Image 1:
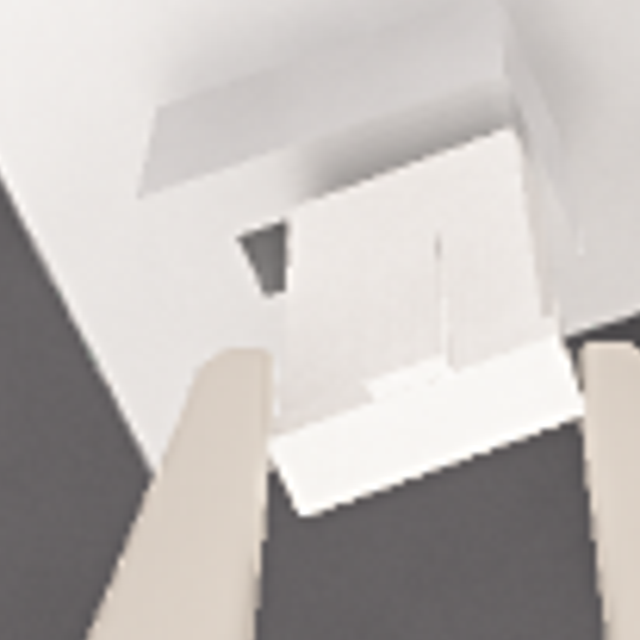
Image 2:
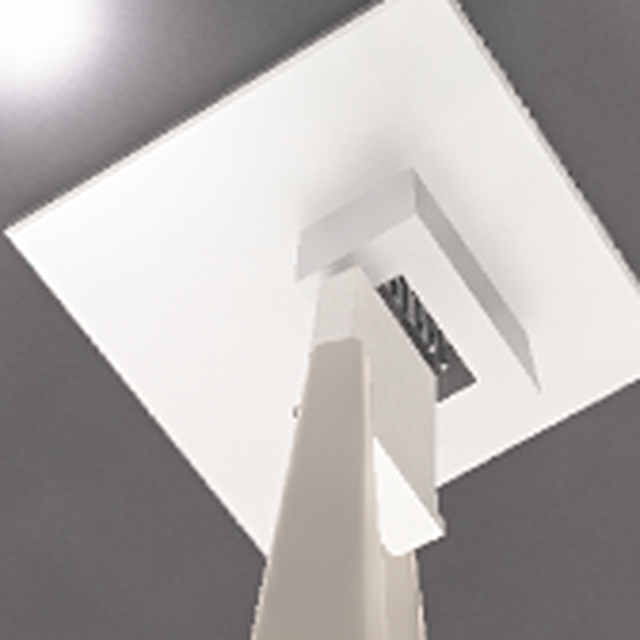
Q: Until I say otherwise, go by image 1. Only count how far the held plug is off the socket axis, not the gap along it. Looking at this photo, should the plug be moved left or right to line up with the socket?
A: It should be moved left.
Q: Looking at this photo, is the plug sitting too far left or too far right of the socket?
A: It's sitting too far right.
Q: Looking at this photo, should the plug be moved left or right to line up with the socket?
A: It should be moved left.
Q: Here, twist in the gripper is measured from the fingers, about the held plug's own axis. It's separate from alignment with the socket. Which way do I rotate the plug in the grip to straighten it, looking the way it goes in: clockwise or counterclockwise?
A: clockwise
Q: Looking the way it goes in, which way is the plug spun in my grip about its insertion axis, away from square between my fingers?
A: Counterclockwise
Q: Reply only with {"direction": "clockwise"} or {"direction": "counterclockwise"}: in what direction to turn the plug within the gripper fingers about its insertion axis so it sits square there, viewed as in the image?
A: {"direction": "clockwise"}
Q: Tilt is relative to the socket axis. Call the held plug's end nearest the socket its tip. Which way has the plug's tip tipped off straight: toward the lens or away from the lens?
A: Away from the lens, by 3°.
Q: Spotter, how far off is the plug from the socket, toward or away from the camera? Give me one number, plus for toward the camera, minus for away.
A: +4.7 mm
